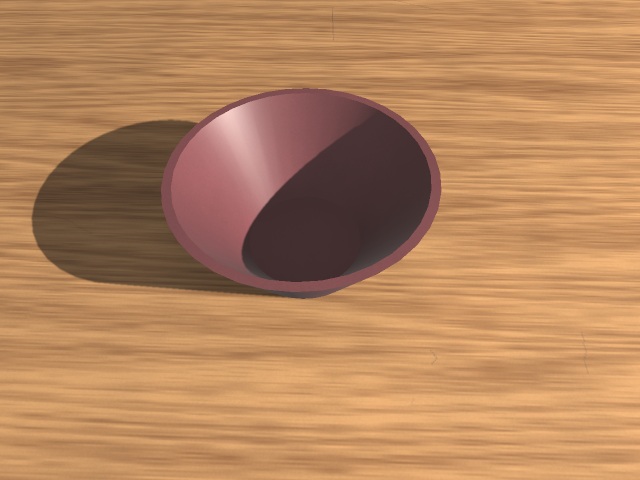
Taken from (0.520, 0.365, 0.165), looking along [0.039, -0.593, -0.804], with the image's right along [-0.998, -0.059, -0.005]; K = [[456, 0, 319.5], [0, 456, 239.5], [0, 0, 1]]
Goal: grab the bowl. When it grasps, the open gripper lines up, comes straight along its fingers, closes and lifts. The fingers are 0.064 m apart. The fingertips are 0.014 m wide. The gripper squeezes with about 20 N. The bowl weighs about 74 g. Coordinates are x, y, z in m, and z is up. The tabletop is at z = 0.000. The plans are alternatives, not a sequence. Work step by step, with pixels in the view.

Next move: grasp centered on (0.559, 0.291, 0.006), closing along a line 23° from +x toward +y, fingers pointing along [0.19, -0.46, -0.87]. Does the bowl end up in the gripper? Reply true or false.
Open fingertips: (145, 354) and (311, 302)
Their height above the table: 0.006 m
Way in: a finger hits the bowl at (334, 286).
Answer: false

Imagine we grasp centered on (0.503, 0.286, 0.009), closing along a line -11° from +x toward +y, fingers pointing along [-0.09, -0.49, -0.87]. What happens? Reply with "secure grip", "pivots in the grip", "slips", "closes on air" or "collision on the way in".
Open fingertips: (297, 301) and (465, 338)
Their height above the table: 0.009 m
Way in: a finger hits the bowl at (270, 287).
Answer: collision on the way in
